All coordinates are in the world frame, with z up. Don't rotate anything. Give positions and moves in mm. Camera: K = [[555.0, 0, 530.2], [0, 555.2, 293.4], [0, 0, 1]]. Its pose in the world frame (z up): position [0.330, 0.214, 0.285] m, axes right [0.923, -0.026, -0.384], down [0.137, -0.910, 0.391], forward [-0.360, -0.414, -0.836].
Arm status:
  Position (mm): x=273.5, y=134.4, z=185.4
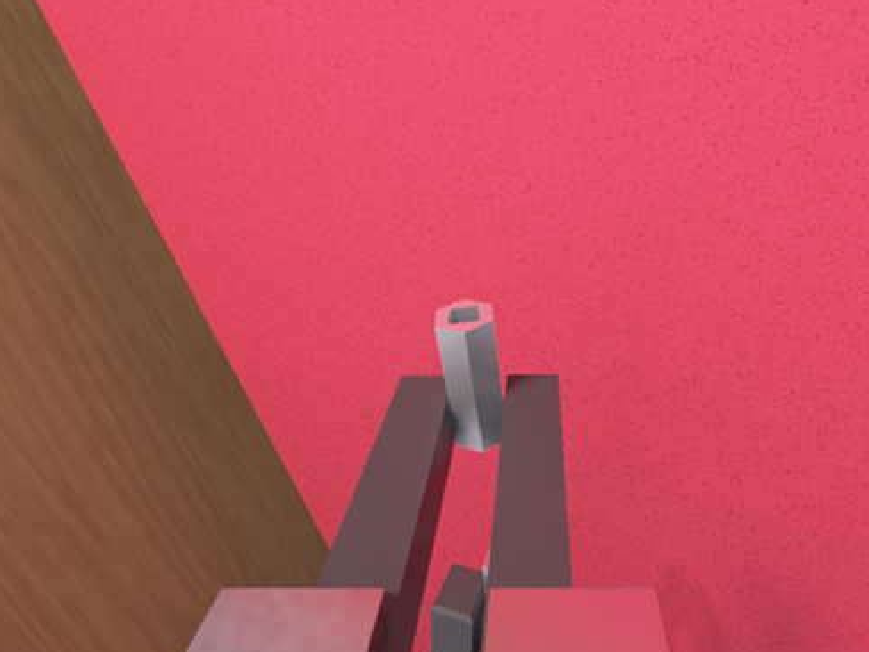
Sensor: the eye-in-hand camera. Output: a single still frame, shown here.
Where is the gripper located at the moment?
x=273.5, y=134.4, z=185.4
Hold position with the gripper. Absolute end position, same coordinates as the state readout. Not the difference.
x=273.5, y=134.4, z=185.4
